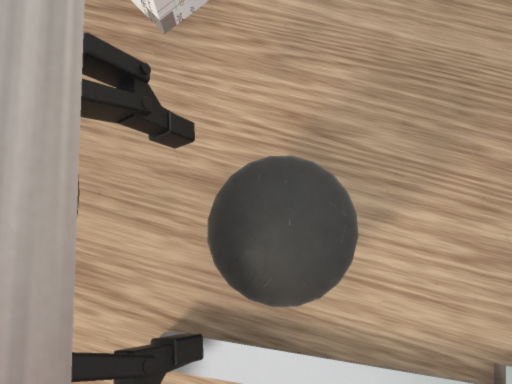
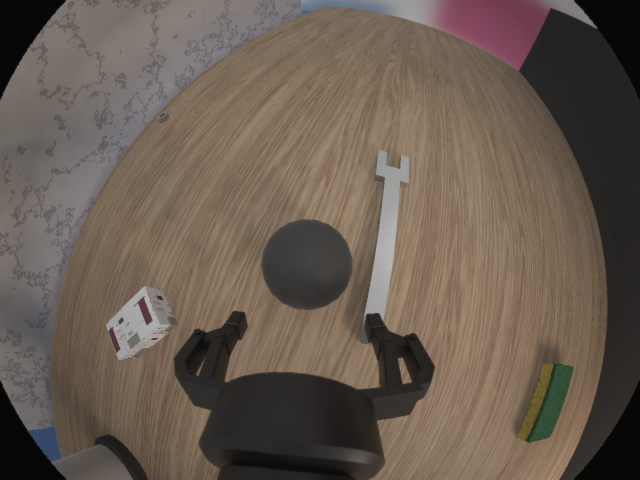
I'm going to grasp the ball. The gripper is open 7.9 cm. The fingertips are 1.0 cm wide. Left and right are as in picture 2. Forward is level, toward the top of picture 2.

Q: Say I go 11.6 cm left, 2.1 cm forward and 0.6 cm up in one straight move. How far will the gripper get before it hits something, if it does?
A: About 3.1 cm
